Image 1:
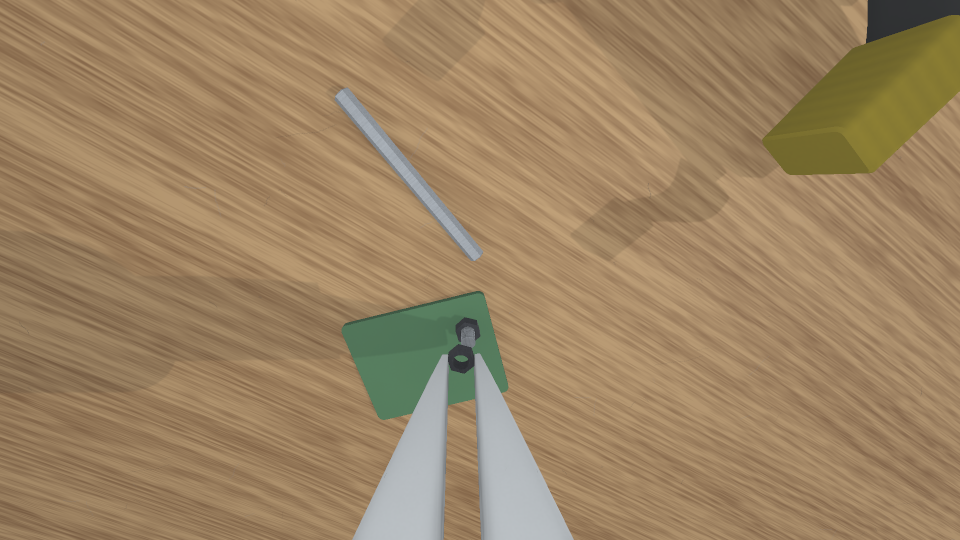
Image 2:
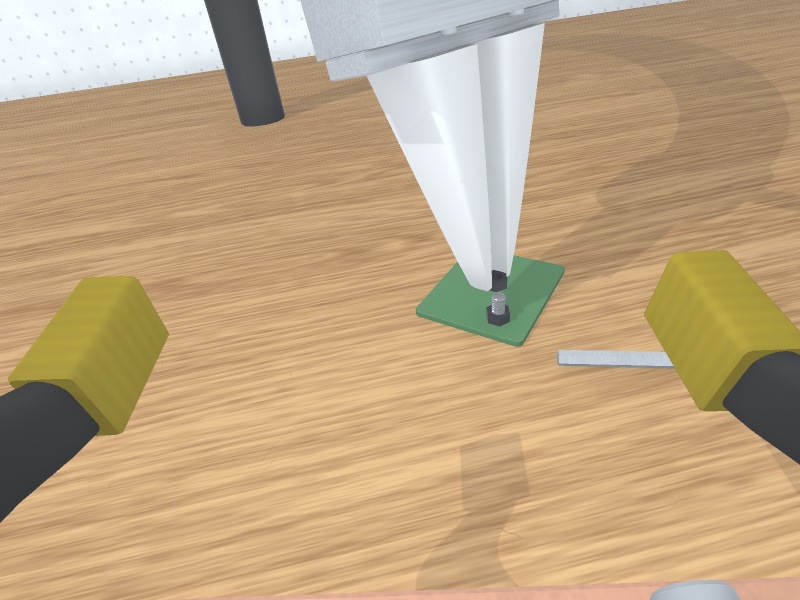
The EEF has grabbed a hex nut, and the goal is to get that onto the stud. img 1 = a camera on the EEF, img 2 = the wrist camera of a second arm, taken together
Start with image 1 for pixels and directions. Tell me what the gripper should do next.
Swing the hex nut's rear end 5 degrees right, pivoting on its leading end. Move the hex nut 2.6 mm right and 4.1 mm to the near side. Then guide it straight on.
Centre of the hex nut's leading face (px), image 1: (461, 354)
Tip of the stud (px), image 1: (468, 343)
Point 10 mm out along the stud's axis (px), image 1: (468, 357)
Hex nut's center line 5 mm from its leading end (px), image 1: (460, 362)
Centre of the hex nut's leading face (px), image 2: (494, 286)
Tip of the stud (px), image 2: (498, 296)
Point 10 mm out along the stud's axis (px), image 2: (499, 277)
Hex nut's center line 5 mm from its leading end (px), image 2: (495, 276)
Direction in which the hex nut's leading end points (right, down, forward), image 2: [0.06, 0.84, 0.54]
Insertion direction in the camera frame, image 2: [0.10, 0.79, 0.60]
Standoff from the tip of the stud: 2.1 mm
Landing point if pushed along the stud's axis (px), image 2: (494, 289)
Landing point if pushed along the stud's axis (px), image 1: (461, 352)

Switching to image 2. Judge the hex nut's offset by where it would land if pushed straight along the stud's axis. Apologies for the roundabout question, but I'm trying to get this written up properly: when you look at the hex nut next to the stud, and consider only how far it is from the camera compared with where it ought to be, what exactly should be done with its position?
Move it closer to the camera

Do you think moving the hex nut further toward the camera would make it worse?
No
